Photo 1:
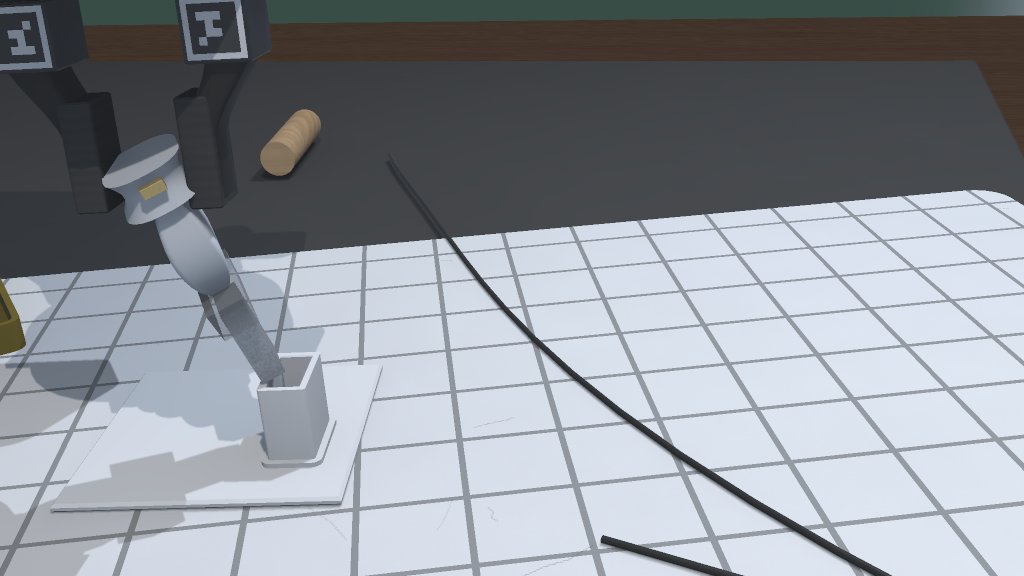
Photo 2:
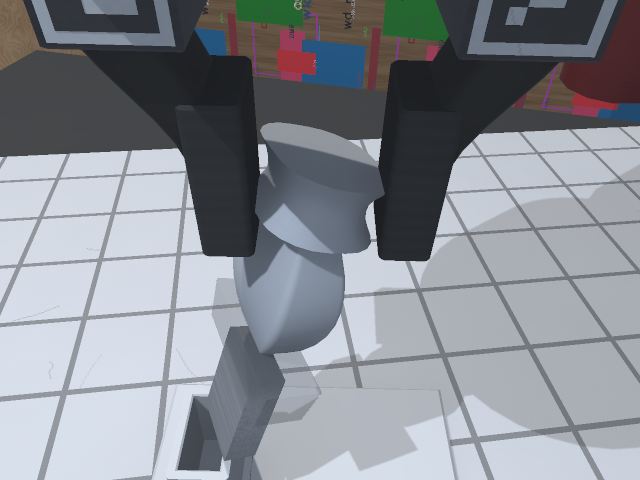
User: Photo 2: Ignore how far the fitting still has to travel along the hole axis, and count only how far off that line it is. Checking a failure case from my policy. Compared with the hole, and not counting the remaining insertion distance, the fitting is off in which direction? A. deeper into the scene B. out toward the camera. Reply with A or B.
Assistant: B
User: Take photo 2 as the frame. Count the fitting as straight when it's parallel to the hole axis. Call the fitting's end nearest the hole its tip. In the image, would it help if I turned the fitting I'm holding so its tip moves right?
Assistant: Yes
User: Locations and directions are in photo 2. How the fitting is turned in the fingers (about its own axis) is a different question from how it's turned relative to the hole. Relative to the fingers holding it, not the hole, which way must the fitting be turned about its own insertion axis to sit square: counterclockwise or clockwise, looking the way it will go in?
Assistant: Clockwise
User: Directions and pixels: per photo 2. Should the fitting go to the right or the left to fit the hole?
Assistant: It should go to the left.
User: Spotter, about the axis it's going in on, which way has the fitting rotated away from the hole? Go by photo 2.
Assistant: Counterclockwise
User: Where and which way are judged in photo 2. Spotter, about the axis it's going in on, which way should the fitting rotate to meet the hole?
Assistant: Clockwise
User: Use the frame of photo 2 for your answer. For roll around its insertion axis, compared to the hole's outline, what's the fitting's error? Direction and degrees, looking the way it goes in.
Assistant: Counterclockwise 23°
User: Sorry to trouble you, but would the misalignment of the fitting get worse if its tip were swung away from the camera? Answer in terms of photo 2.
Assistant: No
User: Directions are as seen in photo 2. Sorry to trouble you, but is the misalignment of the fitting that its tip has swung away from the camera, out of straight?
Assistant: No
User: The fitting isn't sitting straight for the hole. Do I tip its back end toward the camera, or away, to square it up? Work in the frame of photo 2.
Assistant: Toward
